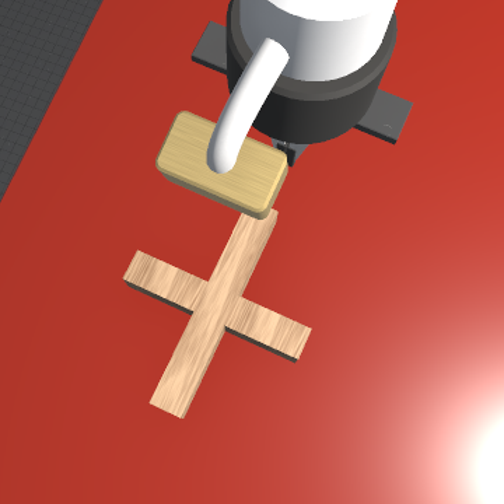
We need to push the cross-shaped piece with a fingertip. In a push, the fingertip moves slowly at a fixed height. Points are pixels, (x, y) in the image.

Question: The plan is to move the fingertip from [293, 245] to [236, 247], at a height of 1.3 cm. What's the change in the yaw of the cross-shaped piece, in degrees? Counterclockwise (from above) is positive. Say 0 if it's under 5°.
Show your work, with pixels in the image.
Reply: In the image, it goes mostly left.
The center of mass is at [216, 307].
The push's line passes above the center of mass.
Pushing left, above the center of mass, turns it counterclockwise.
Answer: 17
